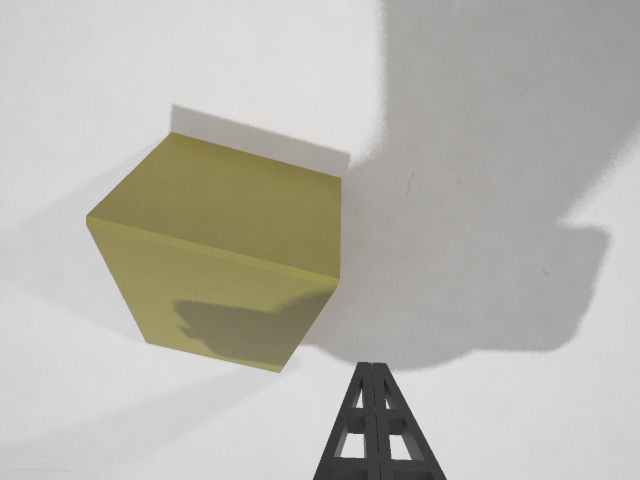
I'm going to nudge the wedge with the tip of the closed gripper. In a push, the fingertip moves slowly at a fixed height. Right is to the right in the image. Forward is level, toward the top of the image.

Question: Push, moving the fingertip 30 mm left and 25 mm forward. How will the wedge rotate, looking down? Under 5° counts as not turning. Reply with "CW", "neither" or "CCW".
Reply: neither

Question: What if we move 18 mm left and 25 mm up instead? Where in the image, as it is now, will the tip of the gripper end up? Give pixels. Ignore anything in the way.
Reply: (305, 442)

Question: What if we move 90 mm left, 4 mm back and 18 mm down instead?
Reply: (101, 326)

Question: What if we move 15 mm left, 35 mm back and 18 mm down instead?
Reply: (323, 397)

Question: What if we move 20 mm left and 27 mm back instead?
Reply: (304, 425)

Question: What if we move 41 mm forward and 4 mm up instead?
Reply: (382, 260)
